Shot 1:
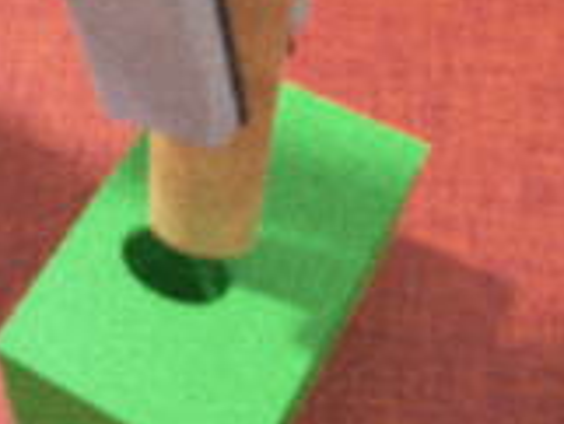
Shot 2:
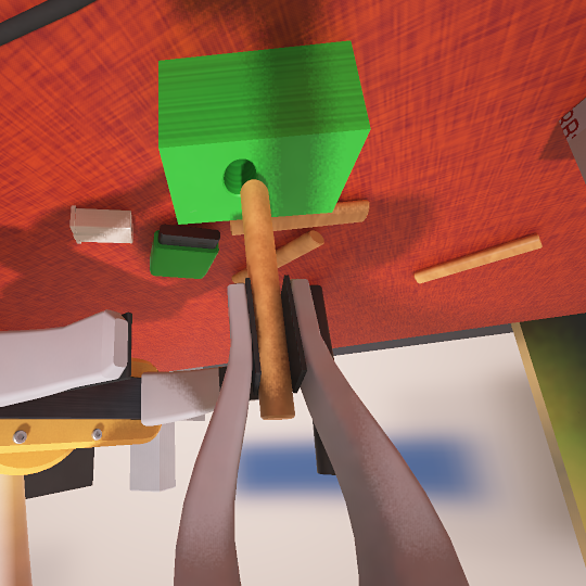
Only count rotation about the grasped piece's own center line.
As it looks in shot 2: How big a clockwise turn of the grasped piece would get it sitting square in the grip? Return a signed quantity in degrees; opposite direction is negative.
12
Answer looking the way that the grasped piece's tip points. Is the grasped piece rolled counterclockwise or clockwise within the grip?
counterclockwise
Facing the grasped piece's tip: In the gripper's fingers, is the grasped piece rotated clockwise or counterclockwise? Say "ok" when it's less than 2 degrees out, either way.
clockwise
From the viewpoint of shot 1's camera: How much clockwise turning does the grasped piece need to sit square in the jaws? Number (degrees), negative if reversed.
12
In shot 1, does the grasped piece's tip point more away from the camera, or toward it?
away
